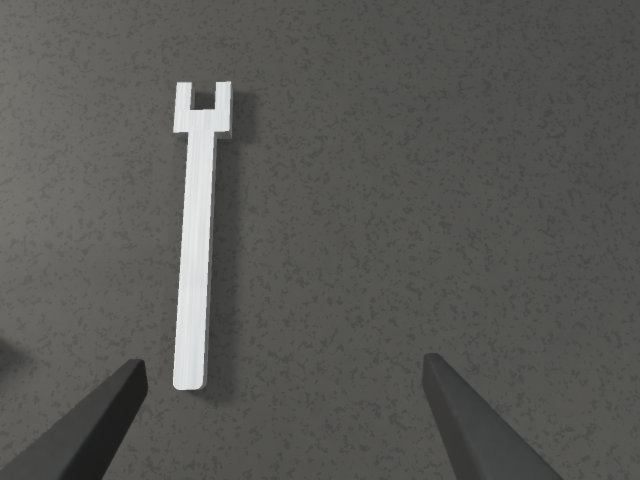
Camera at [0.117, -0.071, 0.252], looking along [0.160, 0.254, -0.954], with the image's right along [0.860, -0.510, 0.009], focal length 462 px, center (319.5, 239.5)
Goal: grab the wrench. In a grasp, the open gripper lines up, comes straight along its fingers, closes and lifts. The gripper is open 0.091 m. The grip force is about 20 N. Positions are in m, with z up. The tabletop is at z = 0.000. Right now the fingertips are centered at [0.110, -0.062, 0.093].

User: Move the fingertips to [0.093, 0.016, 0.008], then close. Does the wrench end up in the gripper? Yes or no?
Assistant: Yes

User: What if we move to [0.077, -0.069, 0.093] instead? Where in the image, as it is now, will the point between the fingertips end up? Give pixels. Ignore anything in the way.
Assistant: [202, 446]

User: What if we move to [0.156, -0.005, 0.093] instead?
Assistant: [315, 171]

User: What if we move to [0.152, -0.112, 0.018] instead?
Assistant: [424, 424]

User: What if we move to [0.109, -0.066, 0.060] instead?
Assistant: [290, 384]

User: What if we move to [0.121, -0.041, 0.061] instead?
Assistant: [286, 314]

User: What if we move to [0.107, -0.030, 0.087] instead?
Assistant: [234, 296]

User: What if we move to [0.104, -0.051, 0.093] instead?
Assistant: [251, 352]

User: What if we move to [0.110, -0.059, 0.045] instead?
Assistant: [288, 368]
